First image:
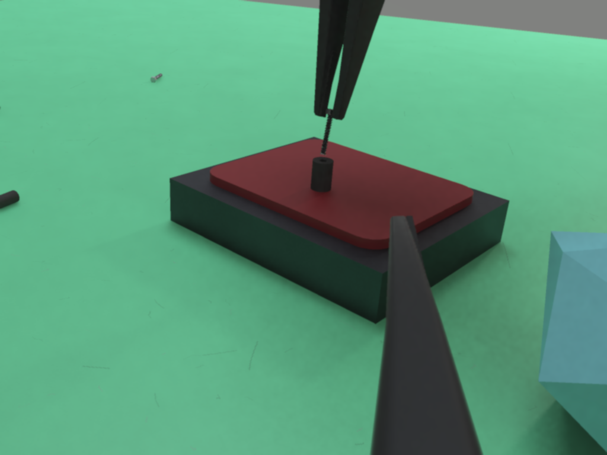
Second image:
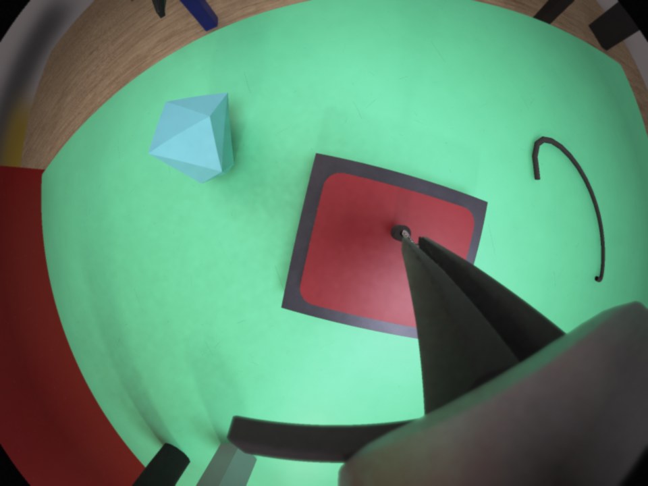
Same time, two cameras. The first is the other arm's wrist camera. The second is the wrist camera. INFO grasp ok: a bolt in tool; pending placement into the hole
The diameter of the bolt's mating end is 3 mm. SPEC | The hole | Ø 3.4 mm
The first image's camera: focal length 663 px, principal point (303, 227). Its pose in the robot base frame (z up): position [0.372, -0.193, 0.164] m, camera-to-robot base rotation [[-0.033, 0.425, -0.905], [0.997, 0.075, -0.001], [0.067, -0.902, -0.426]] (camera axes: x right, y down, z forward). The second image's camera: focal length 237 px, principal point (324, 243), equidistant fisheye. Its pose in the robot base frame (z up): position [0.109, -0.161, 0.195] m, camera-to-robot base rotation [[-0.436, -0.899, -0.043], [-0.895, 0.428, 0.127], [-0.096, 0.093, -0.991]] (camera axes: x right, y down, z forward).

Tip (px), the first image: (322, 154)
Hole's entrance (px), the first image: (323, 160)
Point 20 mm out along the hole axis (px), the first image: (326, 117)
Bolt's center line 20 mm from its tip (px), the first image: (331, 110)
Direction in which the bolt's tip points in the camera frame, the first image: [-0.19, 0.98, 0.10]
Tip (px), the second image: (404, 232)
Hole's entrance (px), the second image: (403, 233)
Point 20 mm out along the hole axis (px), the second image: (412, 235)
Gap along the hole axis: 2.9 mm
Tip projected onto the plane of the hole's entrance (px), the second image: (403, 232)
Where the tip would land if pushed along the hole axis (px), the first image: (322, 160)
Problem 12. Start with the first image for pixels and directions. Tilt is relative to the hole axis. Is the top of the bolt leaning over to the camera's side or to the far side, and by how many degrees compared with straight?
To the far side, 19 degrees.
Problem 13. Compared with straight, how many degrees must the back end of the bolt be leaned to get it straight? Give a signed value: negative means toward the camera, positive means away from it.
-19°
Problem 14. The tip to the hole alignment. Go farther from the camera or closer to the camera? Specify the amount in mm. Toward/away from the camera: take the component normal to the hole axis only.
Farther, 0.6 mm
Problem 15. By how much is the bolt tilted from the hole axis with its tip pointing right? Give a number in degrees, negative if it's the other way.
-6
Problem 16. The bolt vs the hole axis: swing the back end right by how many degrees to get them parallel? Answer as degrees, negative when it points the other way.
-6
